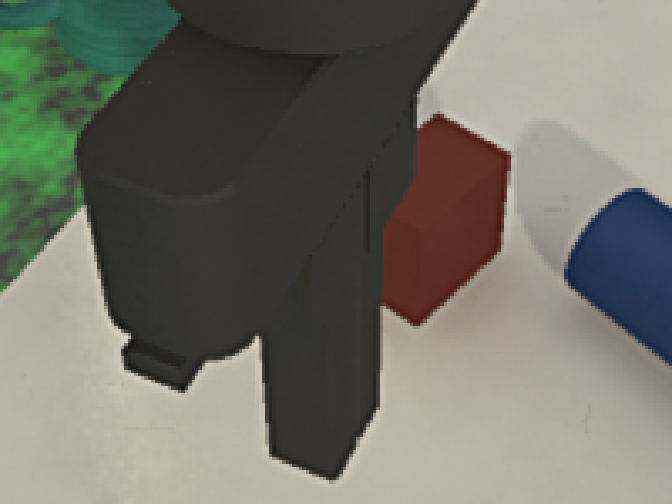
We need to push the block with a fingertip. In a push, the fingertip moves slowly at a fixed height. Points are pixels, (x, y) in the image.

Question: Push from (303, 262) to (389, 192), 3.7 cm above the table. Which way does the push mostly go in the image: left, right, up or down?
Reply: right

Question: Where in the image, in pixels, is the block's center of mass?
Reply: (427, 219)

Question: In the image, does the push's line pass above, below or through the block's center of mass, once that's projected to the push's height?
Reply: Above it

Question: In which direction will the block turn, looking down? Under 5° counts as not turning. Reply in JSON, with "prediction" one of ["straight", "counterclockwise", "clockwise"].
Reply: {"prediction": "clockwise"}
